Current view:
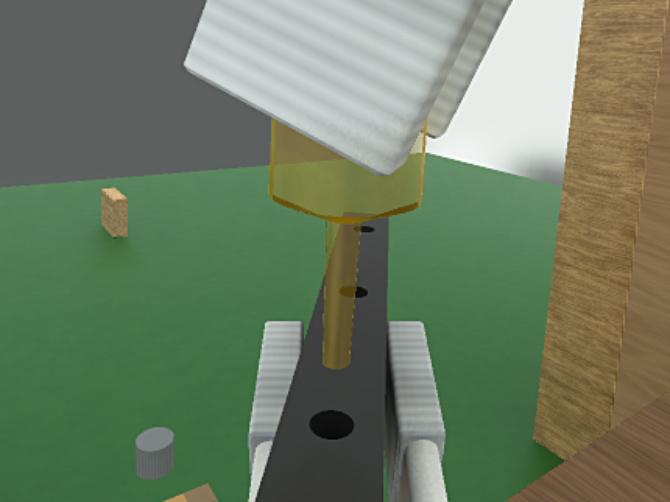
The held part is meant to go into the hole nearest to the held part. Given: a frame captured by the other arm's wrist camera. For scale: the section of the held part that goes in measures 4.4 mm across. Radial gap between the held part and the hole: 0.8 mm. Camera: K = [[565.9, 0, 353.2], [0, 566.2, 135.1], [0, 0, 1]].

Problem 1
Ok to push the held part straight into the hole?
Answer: Yes. It's lined up and straight, so push it straight in.

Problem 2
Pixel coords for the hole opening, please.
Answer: [331, 424]

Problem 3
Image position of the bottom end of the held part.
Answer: [335, 361]

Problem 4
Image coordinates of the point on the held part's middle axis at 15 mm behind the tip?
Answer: [342, 251]

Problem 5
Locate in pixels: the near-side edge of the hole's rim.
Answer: [330, 439]

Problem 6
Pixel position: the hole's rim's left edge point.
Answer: [309, 423]

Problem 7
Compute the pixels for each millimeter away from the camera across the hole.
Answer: 4.9

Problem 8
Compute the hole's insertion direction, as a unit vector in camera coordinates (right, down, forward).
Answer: [-0.06, 0.99, 0.15]

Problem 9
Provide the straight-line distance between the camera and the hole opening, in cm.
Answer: 8.4 cm

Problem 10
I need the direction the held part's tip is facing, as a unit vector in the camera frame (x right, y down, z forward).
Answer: [-0.06, 0.99, 0.15]

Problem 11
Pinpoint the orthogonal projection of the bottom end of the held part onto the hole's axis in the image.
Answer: [335, 362]

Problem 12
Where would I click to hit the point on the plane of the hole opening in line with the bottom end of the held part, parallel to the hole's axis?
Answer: [332, 423]

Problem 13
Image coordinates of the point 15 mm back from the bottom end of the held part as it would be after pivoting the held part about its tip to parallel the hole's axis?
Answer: [342, 251]
